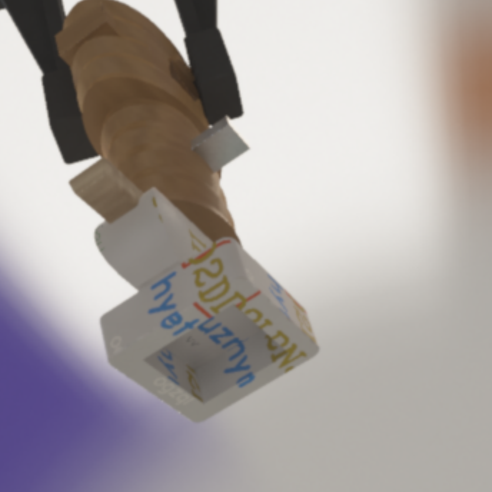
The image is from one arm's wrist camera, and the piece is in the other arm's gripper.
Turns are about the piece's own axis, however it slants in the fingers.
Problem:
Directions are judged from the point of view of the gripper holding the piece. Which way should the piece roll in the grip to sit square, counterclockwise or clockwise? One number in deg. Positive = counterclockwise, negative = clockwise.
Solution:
23

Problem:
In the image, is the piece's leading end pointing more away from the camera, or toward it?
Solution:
Toward
